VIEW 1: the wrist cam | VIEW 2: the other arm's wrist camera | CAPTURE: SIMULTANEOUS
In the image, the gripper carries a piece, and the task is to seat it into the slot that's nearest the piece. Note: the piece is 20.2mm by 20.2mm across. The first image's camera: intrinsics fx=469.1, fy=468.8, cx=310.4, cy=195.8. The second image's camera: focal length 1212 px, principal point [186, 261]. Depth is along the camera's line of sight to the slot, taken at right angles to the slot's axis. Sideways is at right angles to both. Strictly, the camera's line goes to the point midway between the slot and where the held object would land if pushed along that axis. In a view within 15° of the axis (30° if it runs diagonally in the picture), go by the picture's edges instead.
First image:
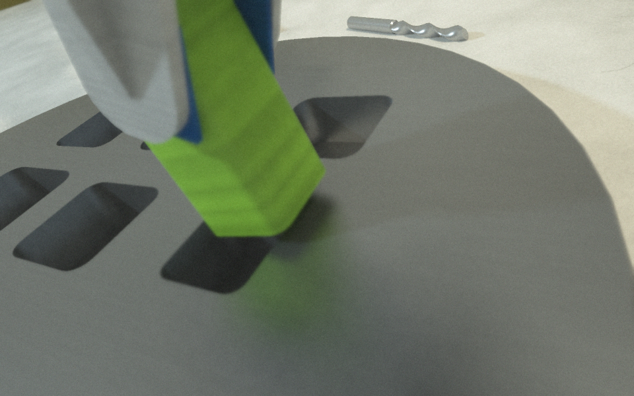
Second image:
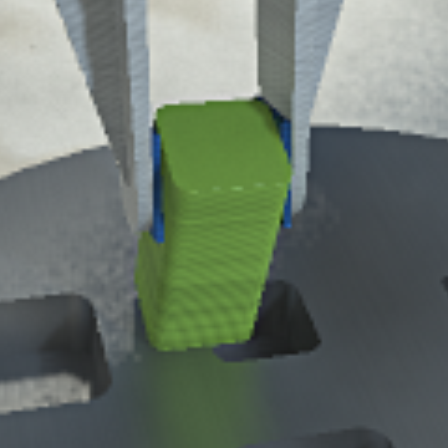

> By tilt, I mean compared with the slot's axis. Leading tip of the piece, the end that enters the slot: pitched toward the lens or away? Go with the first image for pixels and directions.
Toward the lens
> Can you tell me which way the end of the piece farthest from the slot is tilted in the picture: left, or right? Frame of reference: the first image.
Left
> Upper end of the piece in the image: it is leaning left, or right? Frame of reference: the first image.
left
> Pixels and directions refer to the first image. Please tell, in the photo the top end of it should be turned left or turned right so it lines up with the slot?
right
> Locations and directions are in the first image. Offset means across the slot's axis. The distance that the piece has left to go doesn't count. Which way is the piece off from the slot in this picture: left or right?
right
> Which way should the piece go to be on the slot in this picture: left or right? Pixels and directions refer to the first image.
left
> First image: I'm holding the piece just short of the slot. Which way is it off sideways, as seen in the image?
Right.
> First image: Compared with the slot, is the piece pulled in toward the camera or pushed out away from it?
Pushed out
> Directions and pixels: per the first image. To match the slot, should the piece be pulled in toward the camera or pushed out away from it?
Pulled in
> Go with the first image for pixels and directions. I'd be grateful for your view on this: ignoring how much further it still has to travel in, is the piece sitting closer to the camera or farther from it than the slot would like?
farther
